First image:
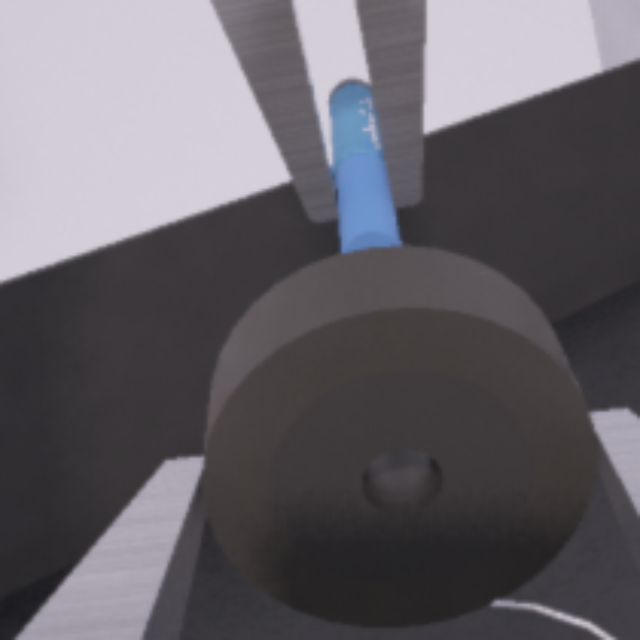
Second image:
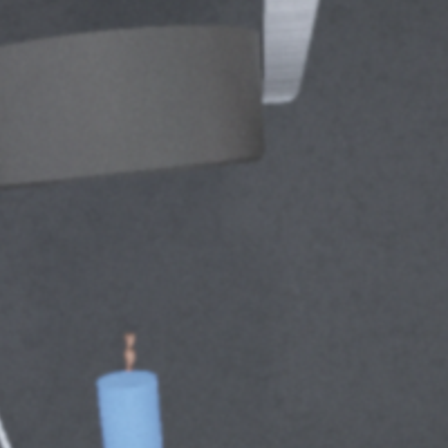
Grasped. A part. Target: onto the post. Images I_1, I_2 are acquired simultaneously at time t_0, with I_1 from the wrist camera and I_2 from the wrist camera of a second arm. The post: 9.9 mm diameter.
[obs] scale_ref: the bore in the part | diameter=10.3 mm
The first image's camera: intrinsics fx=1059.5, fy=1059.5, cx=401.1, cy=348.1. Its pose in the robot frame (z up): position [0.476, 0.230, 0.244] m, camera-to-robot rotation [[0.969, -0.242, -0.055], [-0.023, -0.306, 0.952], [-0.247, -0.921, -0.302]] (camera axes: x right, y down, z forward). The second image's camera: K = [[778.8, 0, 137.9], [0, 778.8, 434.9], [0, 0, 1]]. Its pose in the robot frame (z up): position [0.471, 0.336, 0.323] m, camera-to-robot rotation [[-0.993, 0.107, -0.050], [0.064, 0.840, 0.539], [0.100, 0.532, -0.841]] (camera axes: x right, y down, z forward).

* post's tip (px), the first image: [372, 259]
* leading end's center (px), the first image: [390, 405]
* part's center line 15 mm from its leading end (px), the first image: [400, 469]
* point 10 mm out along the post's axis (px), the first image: [375, 286]
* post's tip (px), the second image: [126, 379]
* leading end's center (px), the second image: [111, 175]
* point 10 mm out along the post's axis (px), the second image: [121, 321]
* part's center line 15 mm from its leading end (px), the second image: [101, 75]
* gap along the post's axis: 32.6 mm
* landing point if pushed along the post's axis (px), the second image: [129, 367]
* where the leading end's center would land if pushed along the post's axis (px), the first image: [377, 301]

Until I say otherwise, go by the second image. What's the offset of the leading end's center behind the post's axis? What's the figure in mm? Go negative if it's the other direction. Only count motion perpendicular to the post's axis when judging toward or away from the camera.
7.6

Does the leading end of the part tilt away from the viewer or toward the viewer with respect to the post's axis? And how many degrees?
toward, 1 deg

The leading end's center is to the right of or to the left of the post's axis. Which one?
right

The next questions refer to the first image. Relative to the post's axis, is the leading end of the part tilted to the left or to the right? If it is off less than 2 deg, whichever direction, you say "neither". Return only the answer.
neither
